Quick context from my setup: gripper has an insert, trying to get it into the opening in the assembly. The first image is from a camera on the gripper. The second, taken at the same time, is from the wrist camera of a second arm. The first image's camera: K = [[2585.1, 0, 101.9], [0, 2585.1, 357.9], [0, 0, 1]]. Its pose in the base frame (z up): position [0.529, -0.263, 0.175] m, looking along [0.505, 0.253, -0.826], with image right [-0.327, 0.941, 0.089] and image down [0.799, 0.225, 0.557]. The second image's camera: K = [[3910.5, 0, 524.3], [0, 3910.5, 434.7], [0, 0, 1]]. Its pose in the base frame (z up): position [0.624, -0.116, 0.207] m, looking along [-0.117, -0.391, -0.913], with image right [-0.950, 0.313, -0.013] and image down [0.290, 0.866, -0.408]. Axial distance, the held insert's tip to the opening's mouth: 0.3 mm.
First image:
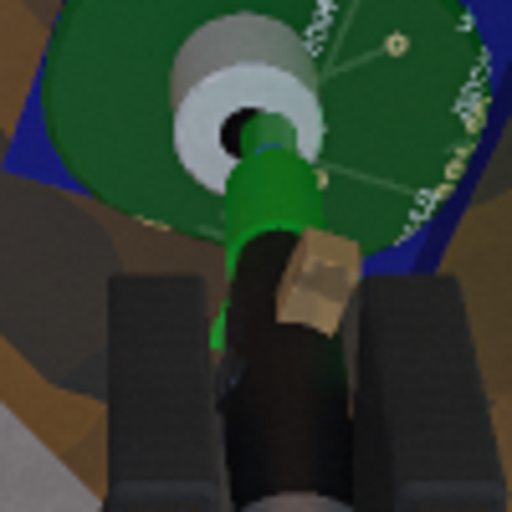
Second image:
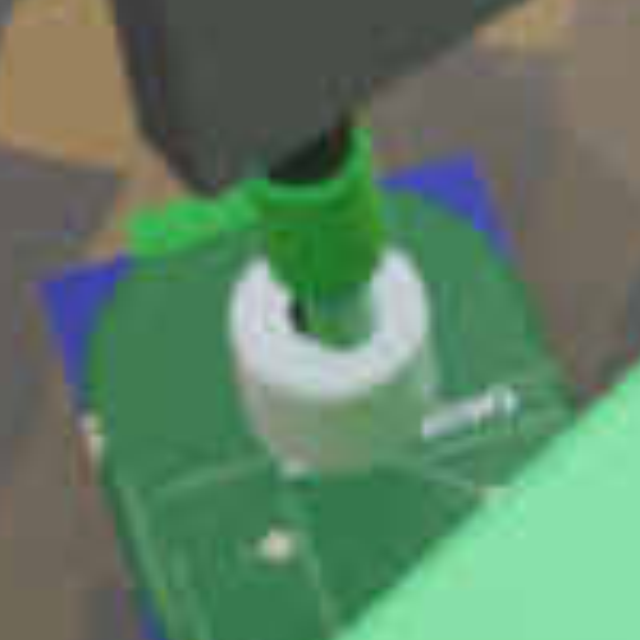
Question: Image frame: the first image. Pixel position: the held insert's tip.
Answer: (269, 135)
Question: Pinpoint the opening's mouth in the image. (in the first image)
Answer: (249, 134)
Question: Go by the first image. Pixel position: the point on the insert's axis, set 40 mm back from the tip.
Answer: (289, 461)
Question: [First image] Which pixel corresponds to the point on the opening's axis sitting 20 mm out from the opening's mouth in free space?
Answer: (263, 274)
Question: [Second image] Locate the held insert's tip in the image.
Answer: (343, 323)
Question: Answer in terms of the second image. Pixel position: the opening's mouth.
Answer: (327, 310)
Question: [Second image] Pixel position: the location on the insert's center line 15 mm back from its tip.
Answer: (309, 174)
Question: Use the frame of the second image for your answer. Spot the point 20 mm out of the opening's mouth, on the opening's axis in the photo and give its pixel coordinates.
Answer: (293, 107)
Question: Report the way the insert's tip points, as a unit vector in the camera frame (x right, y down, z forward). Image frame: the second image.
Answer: [0.08, 0.49, 0.87]
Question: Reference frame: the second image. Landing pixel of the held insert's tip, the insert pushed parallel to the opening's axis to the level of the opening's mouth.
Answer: (343, 326)
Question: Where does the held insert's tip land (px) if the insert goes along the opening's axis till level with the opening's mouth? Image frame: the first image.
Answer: (268, 133)
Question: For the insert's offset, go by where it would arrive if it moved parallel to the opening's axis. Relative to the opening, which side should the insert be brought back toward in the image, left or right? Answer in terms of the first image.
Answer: Left
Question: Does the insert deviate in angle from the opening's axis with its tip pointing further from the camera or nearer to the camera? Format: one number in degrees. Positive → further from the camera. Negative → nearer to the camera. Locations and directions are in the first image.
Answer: -1
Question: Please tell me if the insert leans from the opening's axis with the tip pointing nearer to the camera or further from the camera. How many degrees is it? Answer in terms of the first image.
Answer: nearer, 1°
